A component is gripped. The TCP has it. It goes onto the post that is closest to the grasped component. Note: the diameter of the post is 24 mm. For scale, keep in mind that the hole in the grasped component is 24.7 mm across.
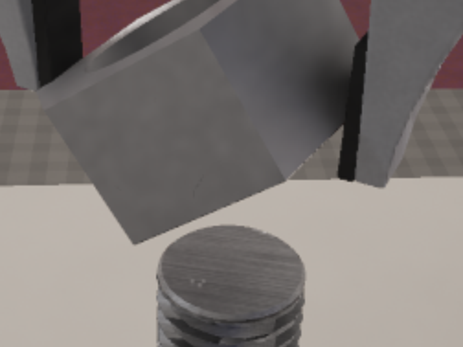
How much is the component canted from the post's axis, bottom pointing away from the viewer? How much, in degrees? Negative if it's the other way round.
-13

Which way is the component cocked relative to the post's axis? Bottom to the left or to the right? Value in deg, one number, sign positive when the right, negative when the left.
32

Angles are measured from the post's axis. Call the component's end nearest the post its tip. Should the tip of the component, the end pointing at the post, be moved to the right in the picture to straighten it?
No

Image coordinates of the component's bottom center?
[238, 151]

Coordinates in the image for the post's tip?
[231, 266]

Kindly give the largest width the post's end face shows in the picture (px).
140 px

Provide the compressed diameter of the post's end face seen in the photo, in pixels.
88 px

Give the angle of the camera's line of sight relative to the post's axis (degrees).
51°

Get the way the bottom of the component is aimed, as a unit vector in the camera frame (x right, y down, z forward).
[0.49, 0.80, 0.34]

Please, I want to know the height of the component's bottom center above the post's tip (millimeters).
21.0 mm

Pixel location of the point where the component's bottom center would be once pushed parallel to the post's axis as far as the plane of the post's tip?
[231, 267]

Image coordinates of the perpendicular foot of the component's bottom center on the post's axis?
[238, 150]
